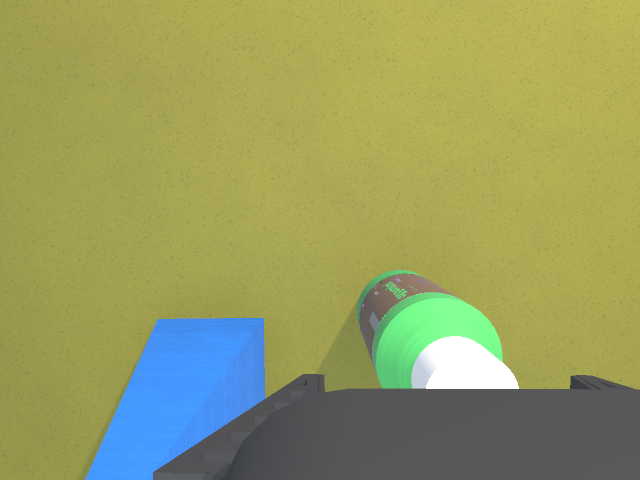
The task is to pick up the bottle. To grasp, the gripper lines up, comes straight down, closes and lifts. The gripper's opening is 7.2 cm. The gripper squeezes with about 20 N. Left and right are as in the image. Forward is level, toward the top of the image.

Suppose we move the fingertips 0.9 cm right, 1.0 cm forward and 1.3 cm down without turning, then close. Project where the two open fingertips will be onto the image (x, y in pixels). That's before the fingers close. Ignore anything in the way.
(352, 336) and (574, 337)

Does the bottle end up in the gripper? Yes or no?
No

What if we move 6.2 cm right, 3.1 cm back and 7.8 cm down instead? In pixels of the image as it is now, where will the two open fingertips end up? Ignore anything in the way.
(448, 380) and (596, 381)

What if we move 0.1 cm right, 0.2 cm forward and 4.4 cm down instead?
(324, 334) and (504, 335)
